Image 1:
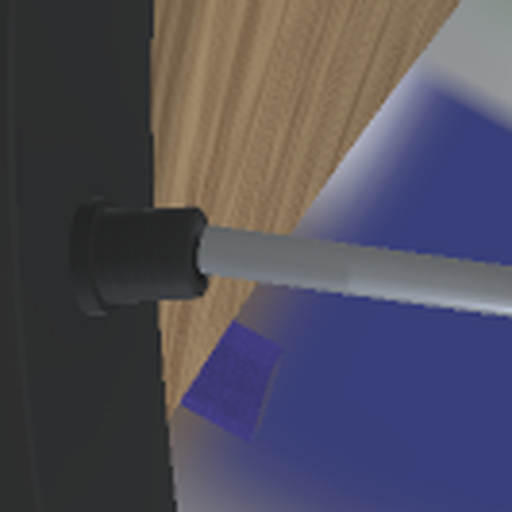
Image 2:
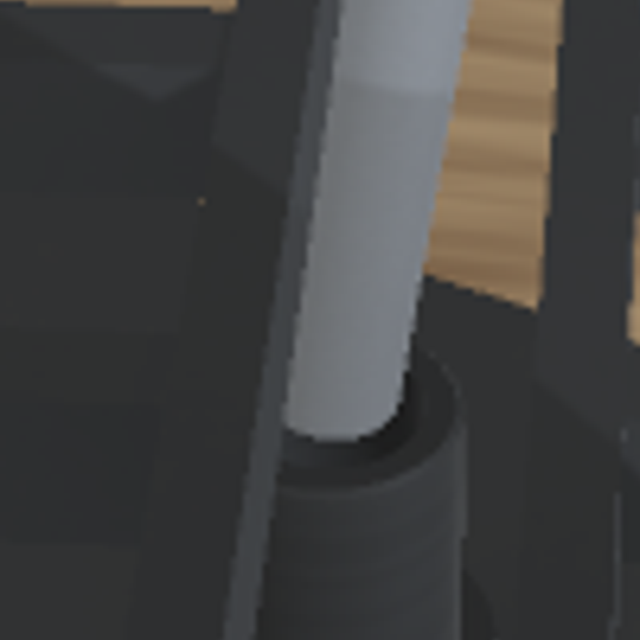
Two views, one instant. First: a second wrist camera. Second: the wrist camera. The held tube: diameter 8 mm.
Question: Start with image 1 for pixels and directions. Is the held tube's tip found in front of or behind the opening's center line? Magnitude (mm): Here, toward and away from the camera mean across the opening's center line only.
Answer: 0.5 mm behind
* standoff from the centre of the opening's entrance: 0.8 mm
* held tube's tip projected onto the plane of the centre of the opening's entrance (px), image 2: [330, 399]
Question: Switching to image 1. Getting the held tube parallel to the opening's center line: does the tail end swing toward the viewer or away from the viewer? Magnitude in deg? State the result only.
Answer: 1° away
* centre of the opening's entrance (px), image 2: [333, 407]
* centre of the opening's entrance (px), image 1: [200, 252]
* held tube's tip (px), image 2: [330, 388]
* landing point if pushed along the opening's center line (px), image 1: [201, 249]
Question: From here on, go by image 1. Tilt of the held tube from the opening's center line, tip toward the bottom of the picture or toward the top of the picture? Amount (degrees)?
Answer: 9° up
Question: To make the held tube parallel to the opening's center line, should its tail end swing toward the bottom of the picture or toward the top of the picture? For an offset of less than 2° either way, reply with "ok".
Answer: up
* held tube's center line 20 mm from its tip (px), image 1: [322, 265]
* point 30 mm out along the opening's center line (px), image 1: [378, 246]
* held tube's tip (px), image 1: [206, 249]
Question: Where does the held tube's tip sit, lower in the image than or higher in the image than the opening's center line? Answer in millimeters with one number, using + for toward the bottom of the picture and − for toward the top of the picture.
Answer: -0.5
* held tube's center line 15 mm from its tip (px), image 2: [364, 186]
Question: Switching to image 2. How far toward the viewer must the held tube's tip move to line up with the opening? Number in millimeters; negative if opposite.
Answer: +0.7
